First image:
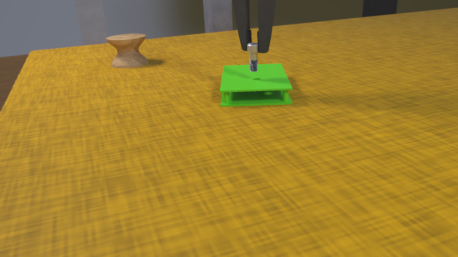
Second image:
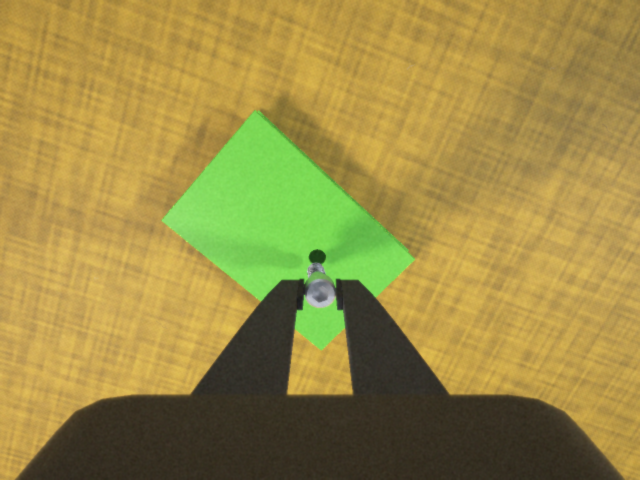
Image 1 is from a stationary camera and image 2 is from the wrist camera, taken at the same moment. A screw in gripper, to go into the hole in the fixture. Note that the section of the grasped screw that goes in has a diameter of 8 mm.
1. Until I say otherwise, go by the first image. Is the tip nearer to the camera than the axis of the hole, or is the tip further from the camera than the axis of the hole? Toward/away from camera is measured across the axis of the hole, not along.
Nearer
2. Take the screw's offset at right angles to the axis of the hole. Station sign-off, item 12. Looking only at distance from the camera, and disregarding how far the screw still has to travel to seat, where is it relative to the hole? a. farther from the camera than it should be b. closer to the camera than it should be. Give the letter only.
b
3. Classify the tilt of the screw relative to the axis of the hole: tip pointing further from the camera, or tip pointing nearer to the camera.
Further
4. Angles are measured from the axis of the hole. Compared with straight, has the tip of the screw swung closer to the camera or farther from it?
farther
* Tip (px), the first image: [253, 70]
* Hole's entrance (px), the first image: [256, 79]
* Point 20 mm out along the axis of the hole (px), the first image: [256, 58]
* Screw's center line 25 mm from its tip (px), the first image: [253, 45]
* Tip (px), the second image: [315, 270]
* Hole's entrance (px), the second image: [317, 257]
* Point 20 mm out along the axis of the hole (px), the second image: [318, 272]
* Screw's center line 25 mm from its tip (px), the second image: [320, 293]
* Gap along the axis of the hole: 9 mm
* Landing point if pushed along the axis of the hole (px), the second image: [315, 264]
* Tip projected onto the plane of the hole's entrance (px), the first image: [253, 79]
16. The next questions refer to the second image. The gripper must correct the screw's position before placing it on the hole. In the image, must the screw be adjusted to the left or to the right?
To the right
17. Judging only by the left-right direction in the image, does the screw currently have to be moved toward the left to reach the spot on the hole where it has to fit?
No
